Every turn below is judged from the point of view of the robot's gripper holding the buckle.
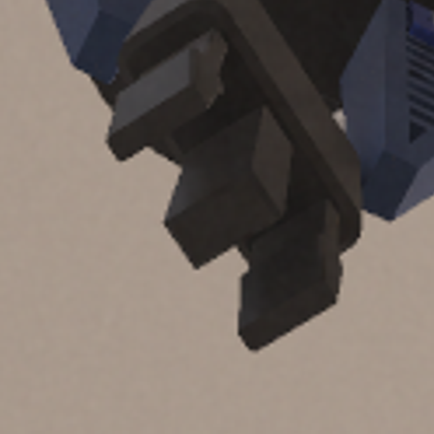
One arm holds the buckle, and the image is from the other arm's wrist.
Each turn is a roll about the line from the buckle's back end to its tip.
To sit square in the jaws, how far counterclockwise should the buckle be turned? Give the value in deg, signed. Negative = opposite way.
-31
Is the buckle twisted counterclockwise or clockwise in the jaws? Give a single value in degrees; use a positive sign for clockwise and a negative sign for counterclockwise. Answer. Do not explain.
-31
